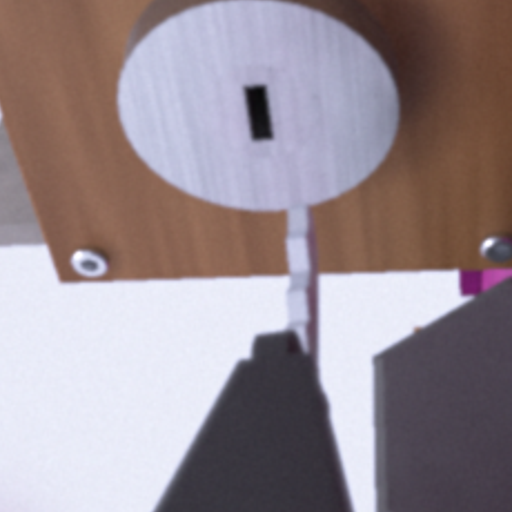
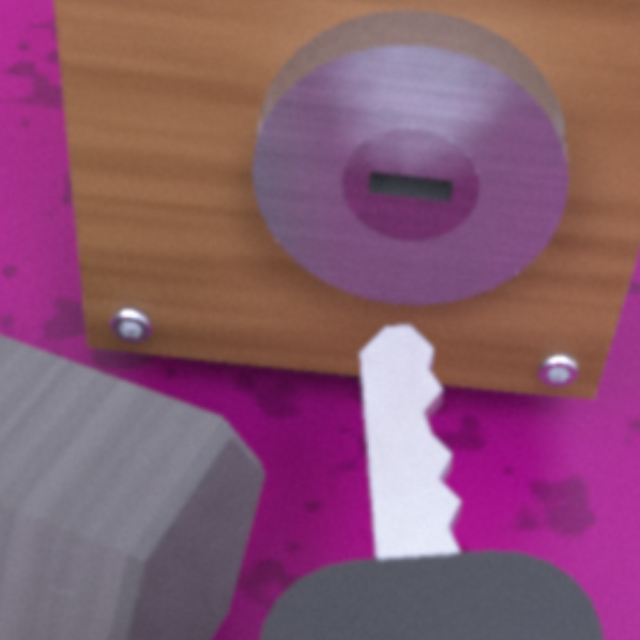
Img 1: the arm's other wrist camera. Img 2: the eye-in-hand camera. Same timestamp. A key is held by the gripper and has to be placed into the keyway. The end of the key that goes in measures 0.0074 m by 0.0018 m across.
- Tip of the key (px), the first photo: (302, 212)
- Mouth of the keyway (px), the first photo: (258, 113)
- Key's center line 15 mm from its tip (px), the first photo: (302, 313)
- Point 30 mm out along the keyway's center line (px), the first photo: (241, 327)
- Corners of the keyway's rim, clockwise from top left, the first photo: (242, 85), (266, 84), (274, 140), (251, 140)
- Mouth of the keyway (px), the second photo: (410, 186)
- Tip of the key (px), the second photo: (398, 333)
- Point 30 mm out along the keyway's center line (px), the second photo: (398, 409)
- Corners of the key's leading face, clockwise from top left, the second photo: (386, 326), (410, 325), (410, 339), (386, 340)
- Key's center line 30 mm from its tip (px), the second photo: (427, 606)
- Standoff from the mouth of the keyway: 15.2 mm
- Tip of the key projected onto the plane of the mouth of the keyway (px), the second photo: (404, 229)
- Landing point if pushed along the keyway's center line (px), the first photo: (307, 111)

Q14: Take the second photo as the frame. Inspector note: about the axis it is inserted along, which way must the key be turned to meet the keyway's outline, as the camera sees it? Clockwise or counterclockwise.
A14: clockwise

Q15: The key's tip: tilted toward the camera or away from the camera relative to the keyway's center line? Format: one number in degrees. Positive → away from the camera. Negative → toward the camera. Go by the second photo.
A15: -3

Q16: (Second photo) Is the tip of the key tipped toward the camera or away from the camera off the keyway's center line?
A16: Toward

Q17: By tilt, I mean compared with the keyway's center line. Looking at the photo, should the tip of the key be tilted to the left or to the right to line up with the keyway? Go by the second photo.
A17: To the right.

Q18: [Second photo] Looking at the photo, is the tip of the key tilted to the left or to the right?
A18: To the left.

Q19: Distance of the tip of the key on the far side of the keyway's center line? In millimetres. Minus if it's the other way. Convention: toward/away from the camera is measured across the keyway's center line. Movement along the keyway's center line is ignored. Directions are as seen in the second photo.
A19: 5.3

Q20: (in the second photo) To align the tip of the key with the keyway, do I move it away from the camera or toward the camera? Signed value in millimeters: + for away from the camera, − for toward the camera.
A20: -5.3

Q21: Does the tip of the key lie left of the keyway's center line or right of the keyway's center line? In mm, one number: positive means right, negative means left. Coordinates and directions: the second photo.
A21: -0.4

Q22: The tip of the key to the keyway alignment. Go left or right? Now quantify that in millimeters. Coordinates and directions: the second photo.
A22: Right, 0.4 mm

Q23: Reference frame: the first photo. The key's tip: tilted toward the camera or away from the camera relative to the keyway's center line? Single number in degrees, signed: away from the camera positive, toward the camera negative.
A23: 7

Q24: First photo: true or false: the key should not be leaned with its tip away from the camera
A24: true
